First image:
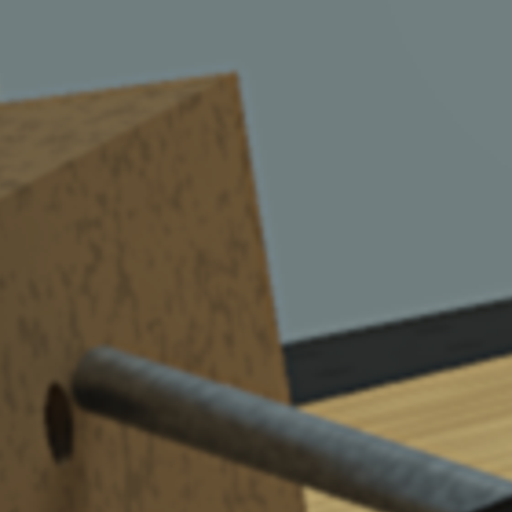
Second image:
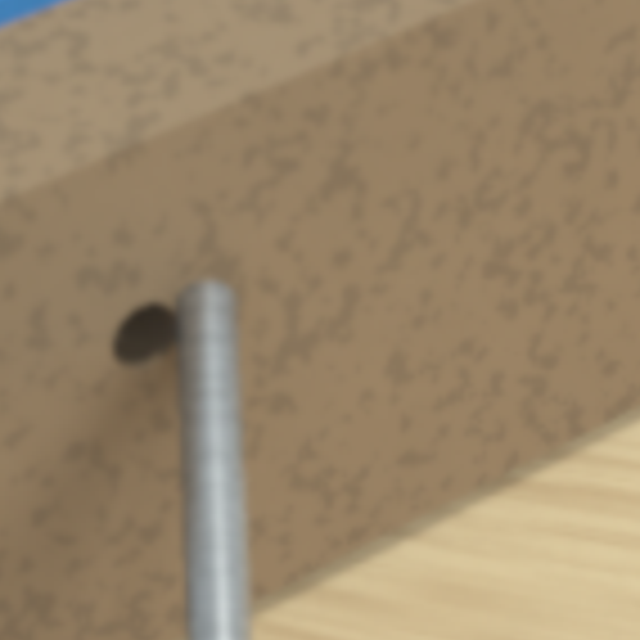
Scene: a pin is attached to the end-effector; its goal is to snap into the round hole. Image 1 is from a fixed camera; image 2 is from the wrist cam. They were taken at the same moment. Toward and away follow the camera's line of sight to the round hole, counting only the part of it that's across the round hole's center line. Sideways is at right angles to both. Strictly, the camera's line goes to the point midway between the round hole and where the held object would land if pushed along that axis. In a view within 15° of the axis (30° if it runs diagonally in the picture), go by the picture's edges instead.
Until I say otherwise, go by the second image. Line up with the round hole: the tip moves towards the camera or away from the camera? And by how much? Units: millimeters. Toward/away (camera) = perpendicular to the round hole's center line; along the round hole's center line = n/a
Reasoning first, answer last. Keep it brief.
The second image: tip at [205, 298], round hole at [145, 337]
The first image: tip at [94, 378], round hole at [59, 425]
Let g be the gap along the axis, d the offset away from the second image's camera, and s the offset downward in the second image
s ≈ -5.1 mm
In the second image it looks 1.4 mm out along the axis: 0.69 g + 0.72 d + 0.02 s = 1.4
In the first image it looks 2.6 mm out along the axis: 0.95 g + 0.21 d - 0.24 s = 2.6
Solving: g = 1.3 mm, d = 0.9 mm
Final answer: towards, 0.9 mm
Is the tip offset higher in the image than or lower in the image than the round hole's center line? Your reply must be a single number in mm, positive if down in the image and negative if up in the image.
-5.1
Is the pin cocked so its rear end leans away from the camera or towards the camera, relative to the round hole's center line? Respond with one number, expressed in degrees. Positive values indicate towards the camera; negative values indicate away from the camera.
4
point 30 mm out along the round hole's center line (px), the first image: [507, 370]
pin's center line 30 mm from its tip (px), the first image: [425, 490]
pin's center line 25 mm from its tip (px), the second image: [217, 581]
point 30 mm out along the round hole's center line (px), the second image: [374, 556]
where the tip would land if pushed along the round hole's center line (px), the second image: [197, 290]
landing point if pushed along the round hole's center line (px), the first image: [76, 380]
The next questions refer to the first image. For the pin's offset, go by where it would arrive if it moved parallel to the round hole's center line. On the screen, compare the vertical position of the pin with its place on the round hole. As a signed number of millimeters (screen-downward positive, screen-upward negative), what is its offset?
-2.8 mm
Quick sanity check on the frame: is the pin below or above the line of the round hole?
Above
